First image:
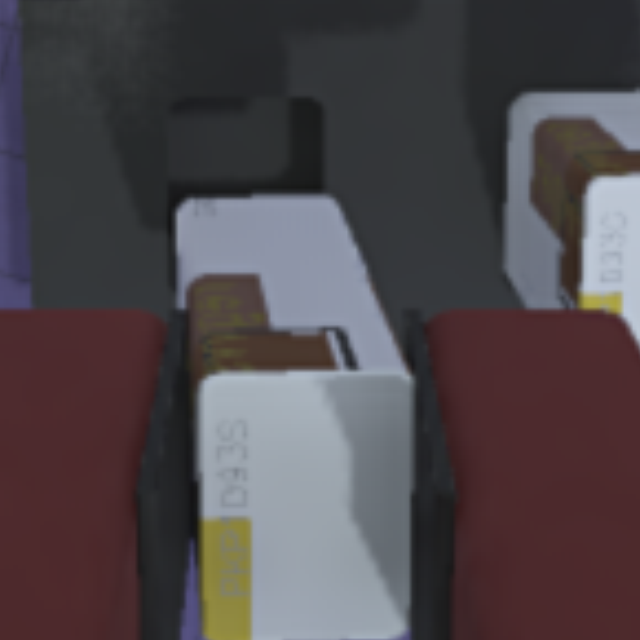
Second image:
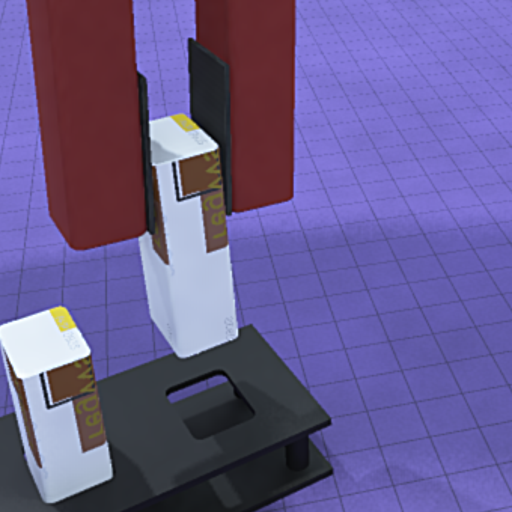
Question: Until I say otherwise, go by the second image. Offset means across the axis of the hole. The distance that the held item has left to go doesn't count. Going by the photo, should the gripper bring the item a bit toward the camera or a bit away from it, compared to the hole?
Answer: A bit toward the camera, 3.7 mm.
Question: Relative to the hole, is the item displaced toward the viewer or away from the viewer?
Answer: Away from the viewer
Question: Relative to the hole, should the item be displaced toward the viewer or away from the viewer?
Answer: Toward the viewer
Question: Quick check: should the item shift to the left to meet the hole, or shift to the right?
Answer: It should shift to the right.
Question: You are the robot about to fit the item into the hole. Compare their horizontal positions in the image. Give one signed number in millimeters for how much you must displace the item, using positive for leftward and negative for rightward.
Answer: -1.4 mm
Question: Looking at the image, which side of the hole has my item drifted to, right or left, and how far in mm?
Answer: Left, 1.4 mm
